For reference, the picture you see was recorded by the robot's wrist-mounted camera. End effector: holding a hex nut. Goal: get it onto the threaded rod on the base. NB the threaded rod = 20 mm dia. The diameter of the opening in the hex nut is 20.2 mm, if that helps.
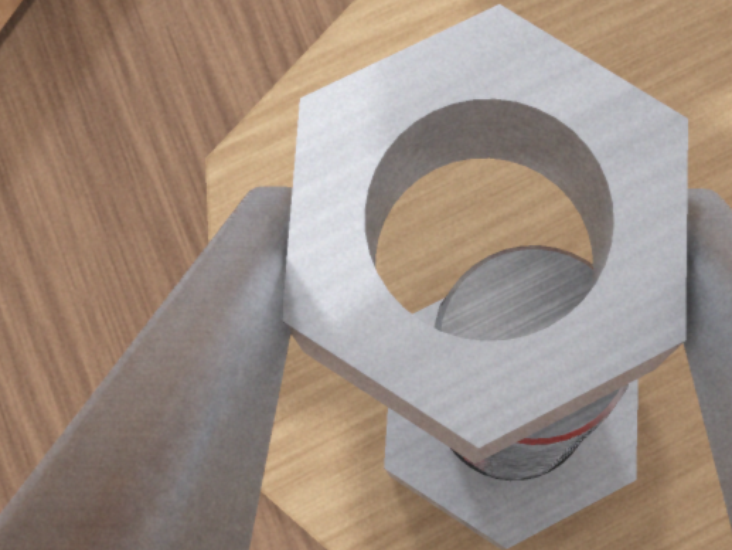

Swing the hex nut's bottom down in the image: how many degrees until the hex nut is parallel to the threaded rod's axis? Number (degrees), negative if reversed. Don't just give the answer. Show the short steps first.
Bottom at [484, 262]
10 mm back along its center line: [487, 237]
If it were straight, that would be at [487, 237]
The difference has a component of 0.0 px down in the image
At about 11.35 px/mm, that's 0.0 / 11.35 = 0.0 mm
Its back end leans asin(0.0 / 10) = 0° that way
Answer: 0
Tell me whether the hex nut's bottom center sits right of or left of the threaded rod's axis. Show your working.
Bottom at [484, 262], threaded rod at [535, 342]
Gap along the axis ≈ 4.4 mm
Pushed straight on, it lands at [483, 272]
Its miss has a component of 51.8 px left
Scale that way ≈ 10.47 px/mm
Offset = 51.8 / 10.47 = 4.9 mm
Answer: left
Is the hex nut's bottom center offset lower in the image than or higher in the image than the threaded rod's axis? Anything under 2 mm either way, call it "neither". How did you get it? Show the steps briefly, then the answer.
Bottom at [484, 262], threaded rod at [535, 342]
Gap along the axis ≈ 4.4 mm
Pushed straight on, it lands at [483, 272]
Its miss has a component of 69.7 px up in the image
Scale that way ≈ 10.32 px/mm
Offset = 69.7 / 10.32 = 6.8 mm
Answer: higher
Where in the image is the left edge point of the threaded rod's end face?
[440, 341]
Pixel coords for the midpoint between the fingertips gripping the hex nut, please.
[483, 219]
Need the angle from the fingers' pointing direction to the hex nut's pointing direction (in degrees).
37°
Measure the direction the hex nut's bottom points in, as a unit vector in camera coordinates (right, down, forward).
[-0.03, 0.24, 0.97]
